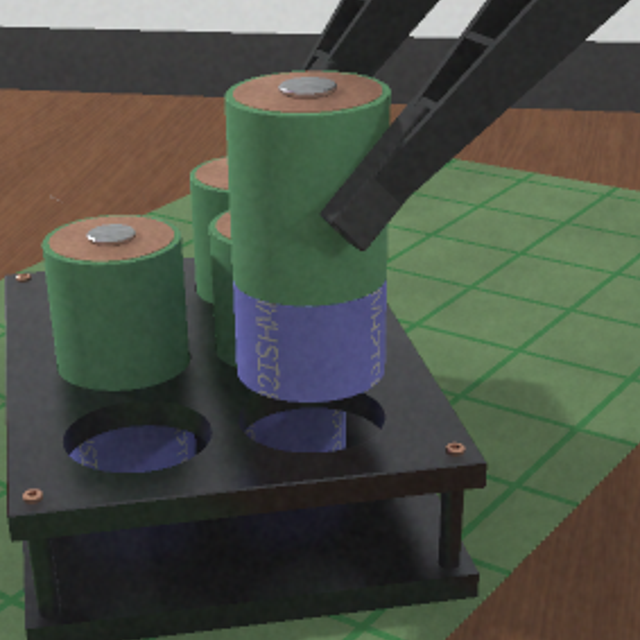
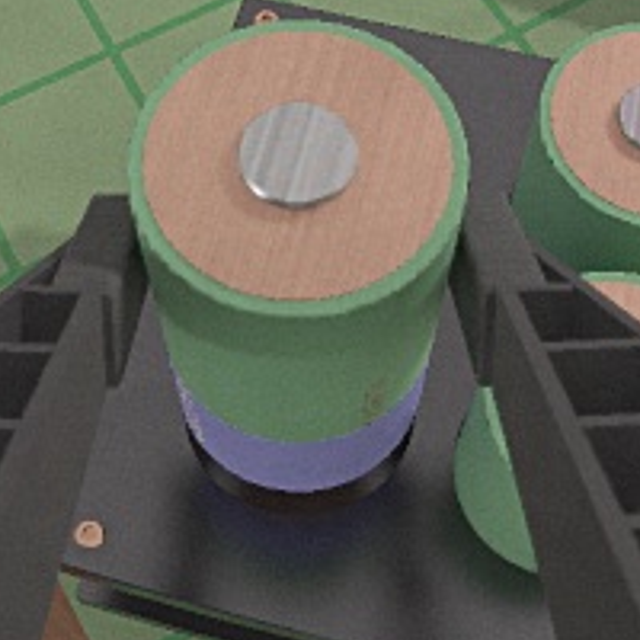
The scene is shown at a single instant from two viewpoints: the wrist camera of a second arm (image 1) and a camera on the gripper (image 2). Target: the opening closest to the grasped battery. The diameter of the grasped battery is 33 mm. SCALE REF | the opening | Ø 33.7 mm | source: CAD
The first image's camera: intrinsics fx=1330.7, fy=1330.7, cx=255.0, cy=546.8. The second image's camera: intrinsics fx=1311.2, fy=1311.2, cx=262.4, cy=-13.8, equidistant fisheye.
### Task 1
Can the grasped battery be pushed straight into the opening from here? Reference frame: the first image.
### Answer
Yes. It's lined up and straight, so guide it straight in.
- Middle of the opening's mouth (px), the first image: (311, 416)
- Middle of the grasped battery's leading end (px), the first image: (310, 369)
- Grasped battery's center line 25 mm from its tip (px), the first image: (309, 263)
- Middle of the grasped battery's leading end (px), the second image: (299, 376)
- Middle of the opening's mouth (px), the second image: (299, 404)
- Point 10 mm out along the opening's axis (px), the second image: (299, 381)
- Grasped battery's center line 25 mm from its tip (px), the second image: (299, 305)
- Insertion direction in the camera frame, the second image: [0.03, 0.60, 0.80]
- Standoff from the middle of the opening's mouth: 11.8 mm
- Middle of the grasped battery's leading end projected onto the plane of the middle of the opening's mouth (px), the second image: (299, 404)
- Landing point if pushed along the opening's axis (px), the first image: (311, 416)
